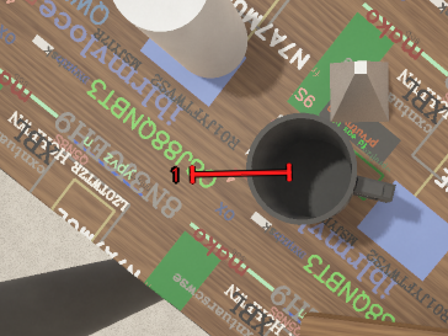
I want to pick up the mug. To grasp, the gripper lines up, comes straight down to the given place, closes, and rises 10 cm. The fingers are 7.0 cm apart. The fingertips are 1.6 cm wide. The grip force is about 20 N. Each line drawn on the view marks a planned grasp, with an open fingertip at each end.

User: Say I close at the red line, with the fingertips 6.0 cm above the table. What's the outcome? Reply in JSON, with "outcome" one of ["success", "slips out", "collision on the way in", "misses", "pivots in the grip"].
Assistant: {"outcome": "success"}
